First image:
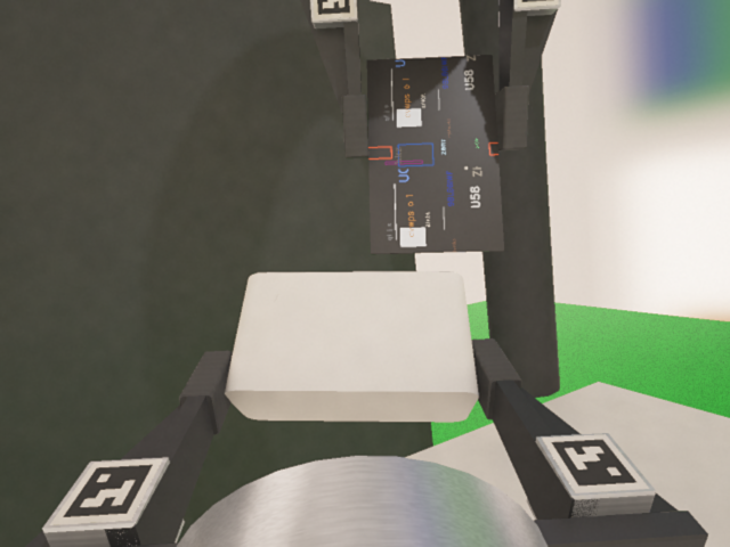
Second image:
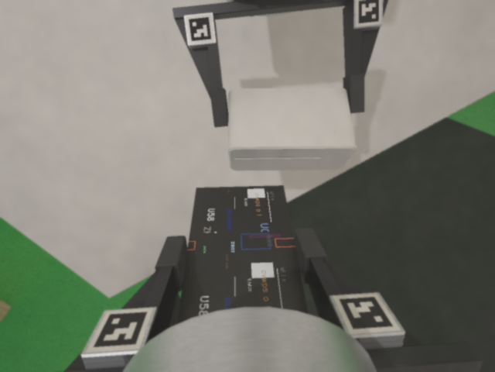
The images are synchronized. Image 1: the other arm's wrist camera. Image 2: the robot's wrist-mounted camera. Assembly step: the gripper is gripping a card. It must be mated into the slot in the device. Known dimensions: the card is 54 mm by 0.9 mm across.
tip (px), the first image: x=436, y=252
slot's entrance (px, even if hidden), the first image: x=376, y=289
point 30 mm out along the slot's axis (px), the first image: x=377, y=228
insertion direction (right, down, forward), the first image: [-0.02, 0.83, -0.56]
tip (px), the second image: x=240, y=186
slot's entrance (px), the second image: x=278, y=157
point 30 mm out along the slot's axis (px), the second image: x=280, y=203
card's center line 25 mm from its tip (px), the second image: x=240, y=217
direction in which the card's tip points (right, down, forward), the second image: [-0.04, -0.67, 0.74]
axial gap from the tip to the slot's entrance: 18.6 mm
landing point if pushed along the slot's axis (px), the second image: x=239, y=159
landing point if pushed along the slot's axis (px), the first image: x=440, y=291
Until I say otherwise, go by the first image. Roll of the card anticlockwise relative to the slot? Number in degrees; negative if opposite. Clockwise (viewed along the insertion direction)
0
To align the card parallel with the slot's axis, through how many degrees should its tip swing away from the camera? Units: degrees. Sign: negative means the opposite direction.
-27
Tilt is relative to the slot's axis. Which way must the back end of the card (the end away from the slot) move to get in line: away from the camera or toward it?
Away from the camera
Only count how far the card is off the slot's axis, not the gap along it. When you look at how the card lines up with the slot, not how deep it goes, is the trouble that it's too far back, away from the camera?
Yes
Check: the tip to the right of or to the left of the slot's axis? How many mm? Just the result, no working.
24.2 mm right
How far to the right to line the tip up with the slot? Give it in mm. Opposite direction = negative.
-24.2
